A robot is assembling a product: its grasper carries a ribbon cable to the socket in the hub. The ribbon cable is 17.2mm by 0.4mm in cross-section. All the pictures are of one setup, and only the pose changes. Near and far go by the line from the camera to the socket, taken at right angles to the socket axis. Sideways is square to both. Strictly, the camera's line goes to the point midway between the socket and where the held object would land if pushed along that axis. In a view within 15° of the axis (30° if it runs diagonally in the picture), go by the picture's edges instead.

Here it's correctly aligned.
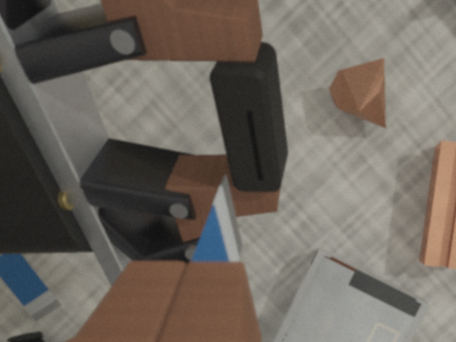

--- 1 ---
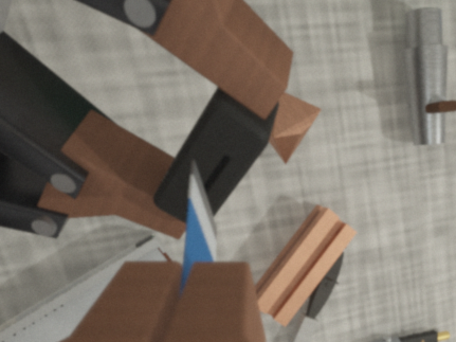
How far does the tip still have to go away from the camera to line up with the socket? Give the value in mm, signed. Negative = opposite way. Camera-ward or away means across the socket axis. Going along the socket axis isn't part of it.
3.3
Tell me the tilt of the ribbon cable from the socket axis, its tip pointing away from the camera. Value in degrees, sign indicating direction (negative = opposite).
-3
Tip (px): [205, 196]
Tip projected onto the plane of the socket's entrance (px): [213, 175]

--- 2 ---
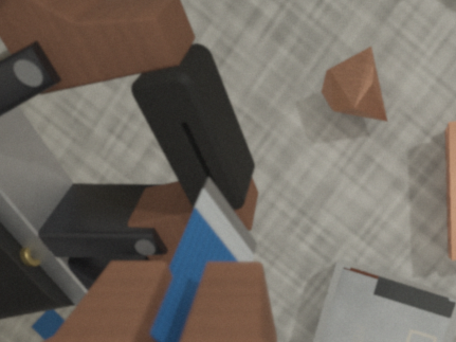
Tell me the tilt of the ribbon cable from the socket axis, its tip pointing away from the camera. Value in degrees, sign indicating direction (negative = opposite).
-1
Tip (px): [233, 212]
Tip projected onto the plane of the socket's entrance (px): [243, 181]
